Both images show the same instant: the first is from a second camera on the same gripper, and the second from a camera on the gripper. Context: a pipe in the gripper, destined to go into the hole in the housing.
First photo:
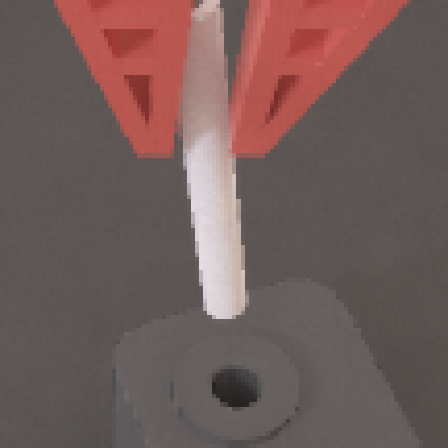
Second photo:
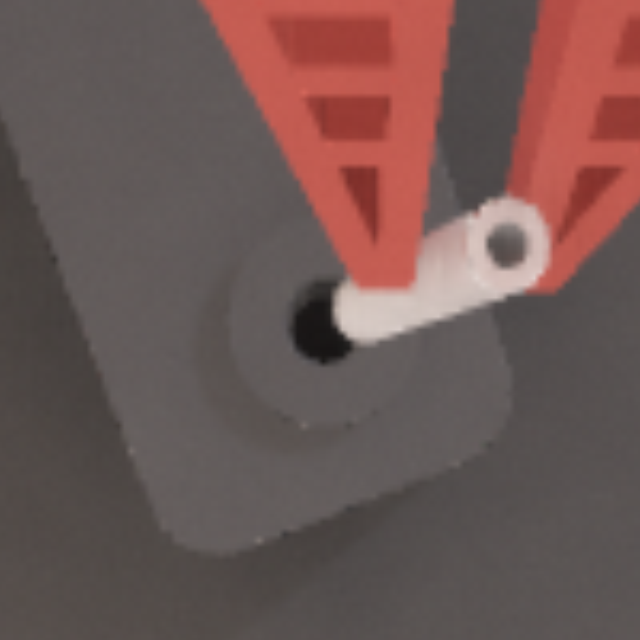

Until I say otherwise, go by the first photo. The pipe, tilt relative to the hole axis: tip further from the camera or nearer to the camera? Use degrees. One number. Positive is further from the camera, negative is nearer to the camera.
+2
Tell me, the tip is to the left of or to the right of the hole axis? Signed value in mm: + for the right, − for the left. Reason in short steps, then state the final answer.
Tip at (225, 303), hole at (236, 385)
Gap along the axis ≈ 21.1 mm
Pushed straight in, it lands at (213, 384)
Its miss has a component of 23.2 px to the left
Scale that way ≈ 5.77 px/mm
Offset = 23.2 / 5.77 = 4.0 mm
=> -4.0
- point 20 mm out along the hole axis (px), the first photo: (250, 308)
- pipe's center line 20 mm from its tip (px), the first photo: (214, 208)
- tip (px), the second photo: (365, 308)
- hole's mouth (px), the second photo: (325, 322)
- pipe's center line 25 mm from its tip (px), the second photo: (422, 283)
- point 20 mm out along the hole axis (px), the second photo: (325, 308)
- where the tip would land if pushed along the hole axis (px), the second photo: (361, 323)
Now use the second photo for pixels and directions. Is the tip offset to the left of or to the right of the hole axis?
right
